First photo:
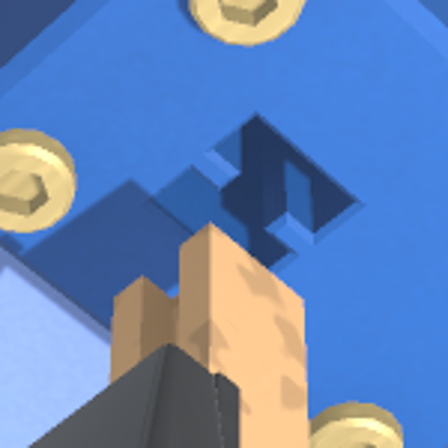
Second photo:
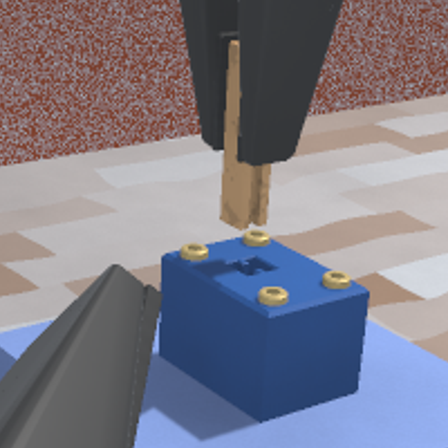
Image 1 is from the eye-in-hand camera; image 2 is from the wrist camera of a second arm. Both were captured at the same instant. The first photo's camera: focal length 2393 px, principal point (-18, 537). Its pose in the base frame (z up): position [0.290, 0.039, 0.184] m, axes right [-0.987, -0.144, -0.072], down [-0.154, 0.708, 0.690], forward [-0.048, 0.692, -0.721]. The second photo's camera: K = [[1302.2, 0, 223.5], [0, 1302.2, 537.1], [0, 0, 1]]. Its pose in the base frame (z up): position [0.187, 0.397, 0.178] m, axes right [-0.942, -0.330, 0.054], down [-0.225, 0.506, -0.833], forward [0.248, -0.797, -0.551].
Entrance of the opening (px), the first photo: (252, 205)
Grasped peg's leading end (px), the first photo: (208, 298)
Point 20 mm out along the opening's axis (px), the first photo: (256, 423)
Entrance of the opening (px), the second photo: (251, 265)
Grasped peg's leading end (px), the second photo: (243, 222)
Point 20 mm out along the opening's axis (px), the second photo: (257, 180)
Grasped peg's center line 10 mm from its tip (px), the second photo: (246, 179)
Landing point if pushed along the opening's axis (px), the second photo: (240, 263)
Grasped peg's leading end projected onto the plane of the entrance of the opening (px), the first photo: (209, 197)
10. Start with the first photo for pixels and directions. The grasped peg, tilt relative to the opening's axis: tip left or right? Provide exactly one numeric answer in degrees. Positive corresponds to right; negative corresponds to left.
0
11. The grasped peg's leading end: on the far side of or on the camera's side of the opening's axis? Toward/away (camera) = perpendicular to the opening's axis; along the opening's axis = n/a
Camera's side
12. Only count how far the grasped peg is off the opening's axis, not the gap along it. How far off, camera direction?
0.7 mm too close to the camera.
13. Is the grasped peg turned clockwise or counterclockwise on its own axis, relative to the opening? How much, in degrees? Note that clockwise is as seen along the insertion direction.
0 degrees
